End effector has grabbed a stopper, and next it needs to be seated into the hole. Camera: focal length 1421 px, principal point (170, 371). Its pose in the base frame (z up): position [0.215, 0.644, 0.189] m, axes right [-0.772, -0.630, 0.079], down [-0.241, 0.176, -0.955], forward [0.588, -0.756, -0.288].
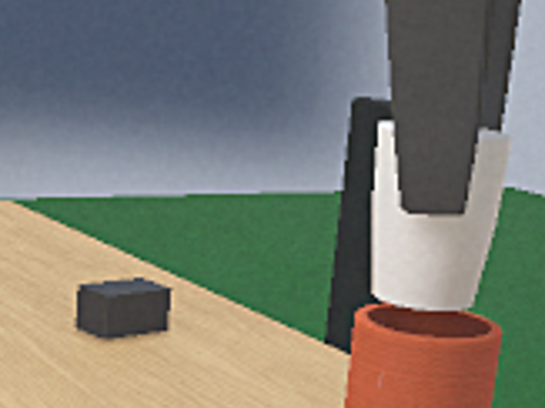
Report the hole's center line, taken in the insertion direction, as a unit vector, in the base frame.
[0.00, 0.00, -1.00]

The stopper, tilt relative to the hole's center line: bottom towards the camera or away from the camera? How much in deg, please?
0 deg

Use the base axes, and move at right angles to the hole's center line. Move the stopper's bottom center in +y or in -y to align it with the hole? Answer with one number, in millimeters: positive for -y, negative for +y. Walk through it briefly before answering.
Move right ≈ 2.0 mm, along [-0.89, -0.46, 0.00]
Move away from the camera ≈ -3.2 mm, along [0.46, -0.89, 0.00]
y: 2.0 × -0.46 + -3.2 × -0.89 = 1.9 mm
=> -1.9

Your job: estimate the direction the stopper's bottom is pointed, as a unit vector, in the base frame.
[0.00, 0.00, -1.00]

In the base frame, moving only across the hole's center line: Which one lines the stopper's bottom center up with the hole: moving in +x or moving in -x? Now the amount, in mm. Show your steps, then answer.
Move right ≈ 2.0 mm, along [-0.89, -0.46, 0.00]
Move away from the camera ≈ -3.2 mm, along [0.46, -0.89, 0.00]
x: 2.0 × -0.89 + -3.2 × 0.46 = -3.3 mm
=> -x, 3.3 mm

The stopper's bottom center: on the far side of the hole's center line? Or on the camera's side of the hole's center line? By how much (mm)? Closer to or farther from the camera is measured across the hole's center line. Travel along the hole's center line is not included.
Hard to tell from this view: somewhere between 8.0 mm to the camera's side and 7.0 mm to the far side. I'd look again from closer, or from another side.

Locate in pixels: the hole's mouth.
(428, 320)

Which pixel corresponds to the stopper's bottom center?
(422, 298)

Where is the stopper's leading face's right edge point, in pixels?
(472, 304)

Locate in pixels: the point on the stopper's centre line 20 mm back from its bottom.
(433, 216)

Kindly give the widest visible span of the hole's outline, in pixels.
127 px

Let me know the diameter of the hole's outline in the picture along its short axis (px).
29 px

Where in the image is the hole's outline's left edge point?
(366, 313)

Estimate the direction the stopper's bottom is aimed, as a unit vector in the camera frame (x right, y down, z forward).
[-0.08, 0.95, 0.29]

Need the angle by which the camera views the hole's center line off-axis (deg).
76 deg

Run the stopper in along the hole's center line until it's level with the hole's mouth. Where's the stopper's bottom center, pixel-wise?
(420, 316)

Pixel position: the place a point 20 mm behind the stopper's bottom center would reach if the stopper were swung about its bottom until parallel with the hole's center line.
(433, 216)
